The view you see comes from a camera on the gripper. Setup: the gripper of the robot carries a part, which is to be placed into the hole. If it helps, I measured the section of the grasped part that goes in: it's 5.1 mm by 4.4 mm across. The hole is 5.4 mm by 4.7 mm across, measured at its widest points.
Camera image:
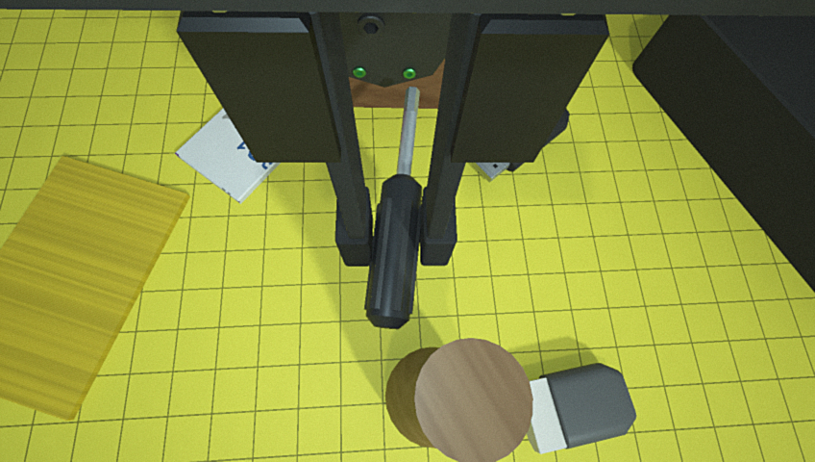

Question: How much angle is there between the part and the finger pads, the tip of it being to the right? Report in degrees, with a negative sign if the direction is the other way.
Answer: 6

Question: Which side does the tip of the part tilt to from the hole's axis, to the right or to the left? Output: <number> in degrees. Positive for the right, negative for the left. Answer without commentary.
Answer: 6

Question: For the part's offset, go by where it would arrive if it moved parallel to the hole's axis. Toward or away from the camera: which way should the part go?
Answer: Toward the camera

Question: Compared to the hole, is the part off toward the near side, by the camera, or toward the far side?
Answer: Toward the far side, 14.8 mm.

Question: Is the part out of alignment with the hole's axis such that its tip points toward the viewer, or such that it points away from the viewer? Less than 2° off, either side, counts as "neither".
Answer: toward

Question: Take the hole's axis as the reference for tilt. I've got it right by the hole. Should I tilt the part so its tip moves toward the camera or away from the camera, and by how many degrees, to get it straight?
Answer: Tip away from the camera, 4°

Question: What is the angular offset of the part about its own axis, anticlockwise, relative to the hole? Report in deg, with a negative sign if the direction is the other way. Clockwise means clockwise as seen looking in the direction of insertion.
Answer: 1
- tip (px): [412, 90]
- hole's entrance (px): [371, 28]
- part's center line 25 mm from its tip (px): [405, 152]
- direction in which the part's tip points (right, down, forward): [0.10, -0.96, 0.26]
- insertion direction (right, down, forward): [-0.01, -0.94, 0.33]
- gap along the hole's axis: 13.3 mm
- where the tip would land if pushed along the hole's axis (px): [412, 60]
